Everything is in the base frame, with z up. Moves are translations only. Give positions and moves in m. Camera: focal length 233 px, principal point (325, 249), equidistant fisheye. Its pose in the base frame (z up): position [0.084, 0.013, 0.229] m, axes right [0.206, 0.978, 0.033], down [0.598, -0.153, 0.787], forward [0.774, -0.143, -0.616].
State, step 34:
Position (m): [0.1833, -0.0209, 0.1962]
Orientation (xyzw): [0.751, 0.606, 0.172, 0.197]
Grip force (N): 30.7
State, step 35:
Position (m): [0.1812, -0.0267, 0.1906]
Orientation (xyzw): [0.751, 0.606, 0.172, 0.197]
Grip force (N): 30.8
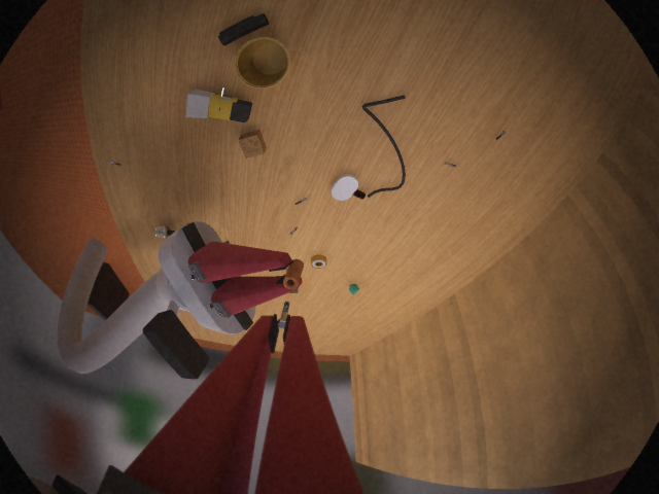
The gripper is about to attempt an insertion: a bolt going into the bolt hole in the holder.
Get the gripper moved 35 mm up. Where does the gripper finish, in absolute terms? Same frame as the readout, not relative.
[0.1812, -0.0267, 0.2256]
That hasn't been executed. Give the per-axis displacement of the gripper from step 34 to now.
[-0.0021, -0.0058, -0.0056]
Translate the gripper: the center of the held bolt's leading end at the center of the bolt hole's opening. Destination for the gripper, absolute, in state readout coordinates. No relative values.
[0.1906, -0.0290, 0.1729]
